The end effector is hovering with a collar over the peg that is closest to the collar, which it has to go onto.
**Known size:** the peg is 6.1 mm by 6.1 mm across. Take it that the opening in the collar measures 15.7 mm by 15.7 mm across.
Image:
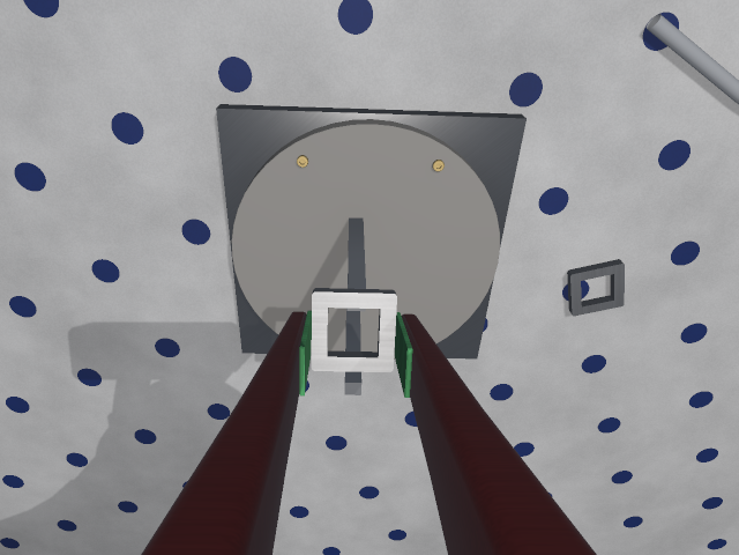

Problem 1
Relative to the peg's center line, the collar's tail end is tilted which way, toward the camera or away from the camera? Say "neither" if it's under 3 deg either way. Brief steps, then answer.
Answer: Leading end at (353, 327)
10 mm back along its center line: (353, 339)
If it were straight, that would be at (353, 347)
The difference has a component of 7.7 px toward the camera
At about 2.7 px/mm, that's 7.7 / 2.7 = 2.9 mm
Its tail end leans asin(2.9 / 10) = 17° that way, so its leading end points away from the camera
Answer: Toward
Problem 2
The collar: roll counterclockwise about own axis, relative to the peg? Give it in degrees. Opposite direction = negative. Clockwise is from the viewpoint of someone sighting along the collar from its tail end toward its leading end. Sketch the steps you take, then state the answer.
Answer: Across its leading end, its midline runs from (312, 326) to (393, 328)
Matched to the peg, that would run from (312, 326) to (393, 328)
So it's rolled about 0°
Answer: 0
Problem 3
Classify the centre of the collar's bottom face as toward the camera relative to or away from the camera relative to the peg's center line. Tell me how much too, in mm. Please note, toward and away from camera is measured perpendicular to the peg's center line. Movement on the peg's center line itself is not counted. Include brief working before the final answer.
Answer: Leading end at (353, 327), peg at (356, 303)
Gap along the axis ≈ 11.7 mm
Pushed straight on, it lands at (353, 306)
Its miss has a component of 3.3 px away from the camera
Scale that way ≈ 2.52 px/mm
Offset = 3.3 / 2.52 = 1.3 mm
Answer: Away, 1.3 mm
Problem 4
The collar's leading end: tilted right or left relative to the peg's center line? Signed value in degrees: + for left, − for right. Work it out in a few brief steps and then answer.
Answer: Leading end at (353, 327)
10 mm back along its center line: (353, 339)
If it were straight, that would be at (353, 347)
The difference has a component of 0.7 px right
At about 3.4 px/mm, that's 0.7 / 3.4 = 0.2 mm
Its tail end leans asin(0.2 / 10) = 1° that way, so its leading end points left
Answer: 1
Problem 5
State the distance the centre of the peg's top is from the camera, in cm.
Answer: 16.9 cm
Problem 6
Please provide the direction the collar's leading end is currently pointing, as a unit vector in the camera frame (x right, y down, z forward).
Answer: [-0.02, -0.27, 0.96]
